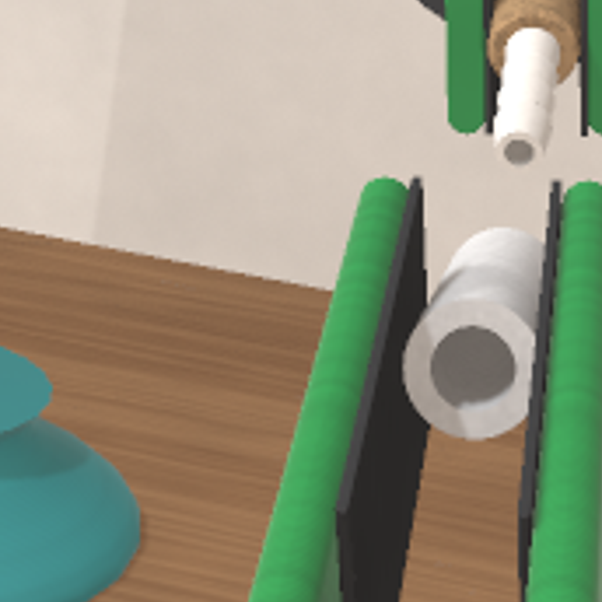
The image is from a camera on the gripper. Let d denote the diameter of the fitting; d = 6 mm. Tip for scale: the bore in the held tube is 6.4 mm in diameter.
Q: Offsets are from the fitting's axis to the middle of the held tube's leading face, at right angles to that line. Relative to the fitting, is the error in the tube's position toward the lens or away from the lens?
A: Away from the lens
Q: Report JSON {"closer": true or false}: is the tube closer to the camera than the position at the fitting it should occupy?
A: {"closer": false}
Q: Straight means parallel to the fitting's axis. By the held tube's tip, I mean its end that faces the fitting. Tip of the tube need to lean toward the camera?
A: Yes
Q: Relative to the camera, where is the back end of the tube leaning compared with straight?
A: Toward the camera
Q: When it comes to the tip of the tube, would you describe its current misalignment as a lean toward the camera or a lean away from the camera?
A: Away
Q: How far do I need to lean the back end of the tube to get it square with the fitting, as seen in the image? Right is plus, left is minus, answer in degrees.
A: 3°
